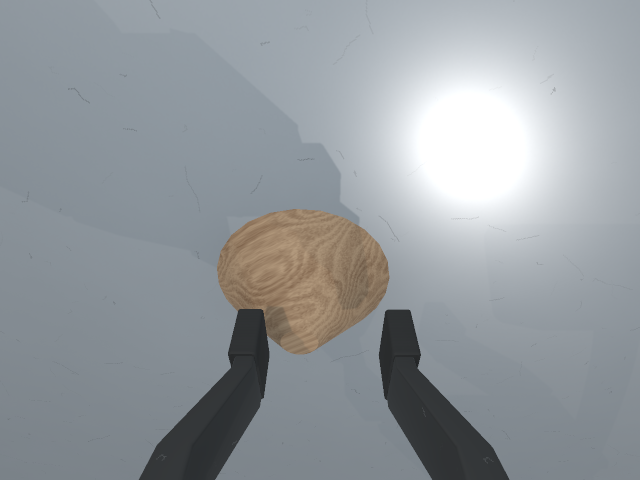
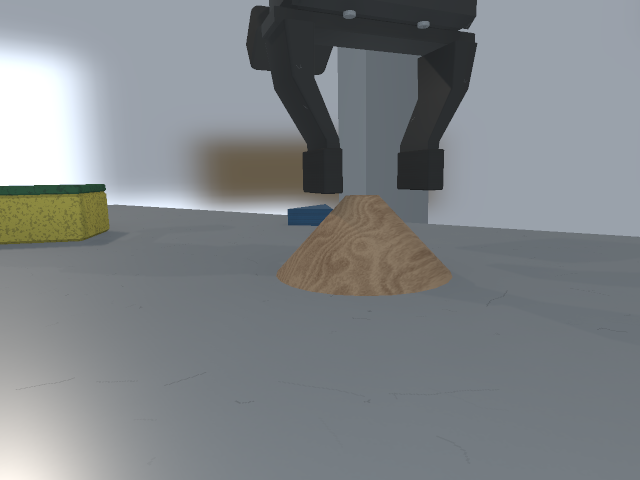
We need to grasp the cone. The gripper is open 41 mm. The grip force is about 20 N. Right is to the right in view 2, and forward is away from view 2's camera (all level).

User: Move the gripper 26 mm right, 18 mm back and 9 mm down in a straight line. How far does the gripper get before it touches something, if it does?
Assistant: About 9 mm
